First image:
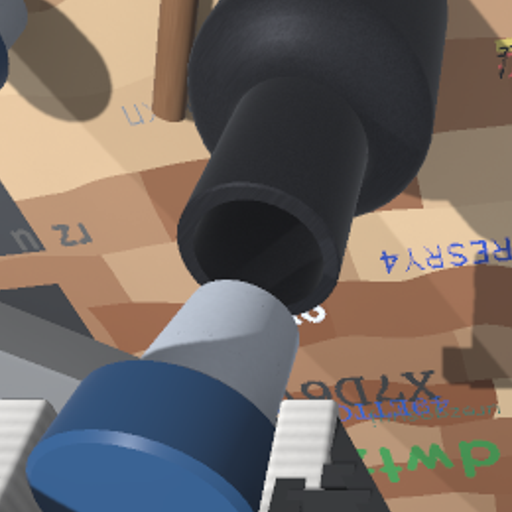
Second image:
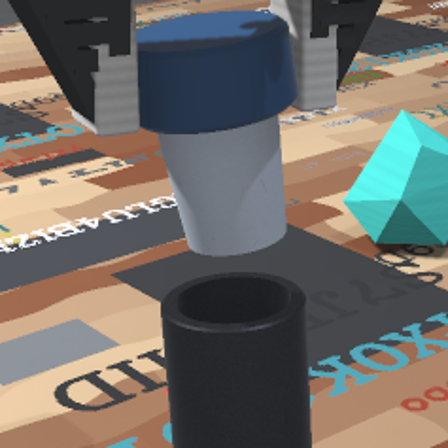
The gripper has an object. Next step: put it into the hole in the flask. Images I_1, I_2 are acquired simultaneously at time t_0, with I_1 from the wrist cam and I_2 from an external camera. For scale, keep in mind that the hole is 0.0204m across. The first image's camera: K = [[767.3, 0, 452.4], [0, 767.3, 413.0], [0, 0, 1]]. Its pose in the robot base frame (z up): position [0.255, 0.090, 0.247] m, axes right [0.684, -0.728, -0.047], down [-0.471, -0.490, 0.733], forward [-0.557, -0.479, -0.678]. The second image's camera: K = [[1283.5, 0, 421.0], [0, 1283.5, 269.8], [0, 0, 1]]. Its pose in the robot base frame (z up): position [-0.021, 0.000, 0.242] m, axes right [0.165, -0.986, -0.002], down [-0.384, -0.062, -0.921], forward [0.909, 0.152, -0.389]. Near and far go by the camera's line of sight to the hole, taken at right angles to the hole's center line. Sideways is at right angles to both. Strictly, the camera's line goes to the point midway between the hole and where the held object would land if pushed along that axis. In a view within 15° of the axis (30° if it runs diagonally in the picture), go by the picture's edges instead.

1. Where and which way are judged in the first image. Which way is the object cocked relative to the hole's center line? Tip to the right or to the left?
Right

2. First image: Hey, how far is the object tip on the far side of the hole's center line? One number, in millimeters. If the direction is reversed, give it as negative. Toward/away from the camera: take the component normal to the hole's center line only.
2.9

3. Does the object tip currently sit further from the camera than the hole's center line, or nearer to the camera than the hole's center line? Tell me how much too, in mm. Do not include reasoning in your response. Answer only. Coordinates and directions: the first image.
2.9 mm further

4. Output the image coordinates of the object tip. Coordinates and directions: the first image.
(243, 327)

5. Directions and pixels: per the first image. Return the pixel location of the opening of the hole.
(259, 256)

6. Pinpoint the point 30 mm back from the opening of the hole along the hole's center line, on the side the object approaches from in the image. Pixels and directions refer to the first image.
(209, 392)

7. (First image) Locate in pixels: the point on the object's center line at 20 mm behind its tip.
(193, 422)

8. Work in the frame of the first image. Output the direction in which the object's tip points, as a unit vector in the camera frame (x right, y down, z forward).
[0.14, -0.70, 0.70]

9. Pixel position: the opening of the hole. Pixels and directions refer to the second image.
(233, 299)

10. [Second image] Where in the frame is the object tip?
(237, 235)

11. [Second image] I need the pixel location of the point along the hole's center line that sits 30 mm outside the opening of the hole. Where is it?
(223, 136)

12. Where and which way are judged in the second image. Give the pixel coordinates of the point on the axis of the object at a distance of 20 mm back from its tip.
(218, 124)

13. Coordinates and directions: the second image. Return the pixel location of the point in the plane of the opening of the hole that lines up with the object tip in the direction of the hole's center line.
(241, 305)

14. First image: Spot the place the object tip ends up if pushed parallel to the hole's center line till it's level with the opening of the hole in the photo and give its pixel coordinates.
(262, 273)

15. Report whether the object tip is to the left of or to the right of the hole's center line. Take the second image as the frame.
Right
